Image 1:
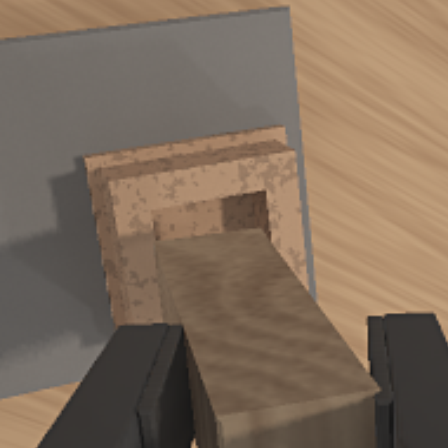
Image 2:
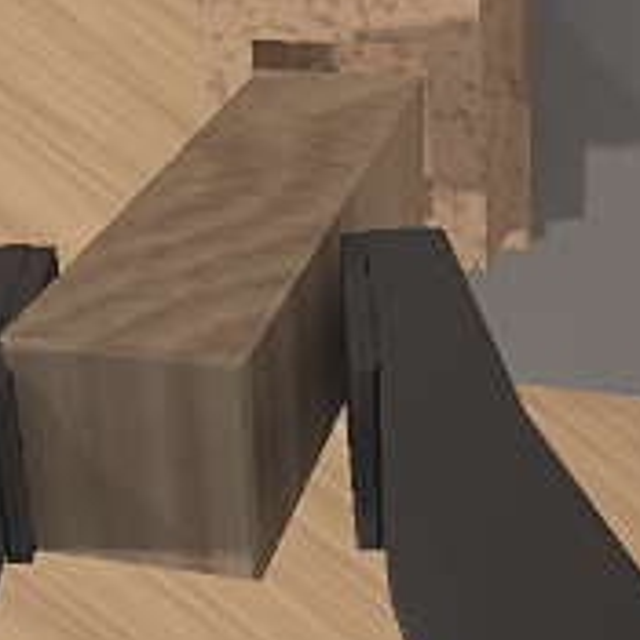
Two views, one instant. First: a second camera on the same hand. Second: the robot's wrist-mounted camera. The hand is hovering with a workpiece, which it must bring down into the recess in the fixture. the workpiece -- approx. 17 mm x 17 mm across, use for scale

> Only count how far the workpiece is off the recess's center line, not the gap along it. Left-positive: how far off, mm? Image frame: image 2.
-3.4 mm
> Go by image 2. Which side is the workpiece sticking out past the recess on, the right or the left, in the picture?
right
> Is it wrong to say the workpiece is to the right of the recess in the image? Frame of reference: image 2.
No
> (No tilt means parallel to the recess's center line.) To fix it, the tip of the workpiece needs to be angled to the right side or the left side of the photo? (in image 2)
It needs to be angled to the right side.
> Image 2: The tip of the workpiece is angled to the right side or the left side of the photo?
It is angled to the left side.
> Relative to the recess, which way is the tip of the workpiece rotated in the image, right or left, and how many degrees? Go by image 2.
Left, 5 degrees
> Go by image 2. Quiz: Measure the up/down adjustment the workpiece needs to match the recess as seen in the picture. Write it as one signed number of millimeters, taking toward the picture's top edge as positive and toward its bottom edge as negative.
-1.6 mm
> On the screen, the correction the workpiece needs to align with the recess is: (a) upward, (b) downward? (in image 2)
(b) downward
